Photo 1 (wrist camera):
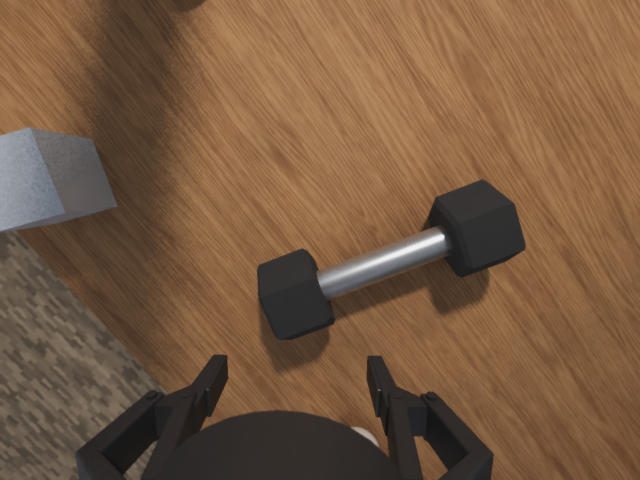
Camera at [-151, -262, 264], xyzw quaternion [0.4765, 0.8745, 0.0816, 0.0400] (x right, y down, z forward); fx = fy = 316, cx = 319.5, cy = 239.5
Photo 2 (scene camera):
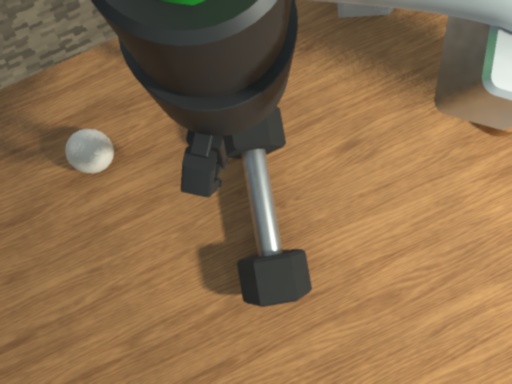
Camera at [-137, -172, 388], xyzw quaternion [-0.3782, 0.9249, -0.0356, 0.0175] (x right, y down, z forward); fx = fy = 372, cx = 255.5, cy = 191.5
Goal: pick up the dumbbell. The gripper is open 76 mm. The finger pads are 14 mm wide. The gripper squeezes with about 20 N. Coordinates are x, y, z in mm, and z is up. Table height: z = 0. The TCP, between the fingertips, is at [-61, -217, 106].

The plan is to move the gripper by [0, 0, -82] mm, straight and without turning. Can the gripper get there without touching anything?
Yes.
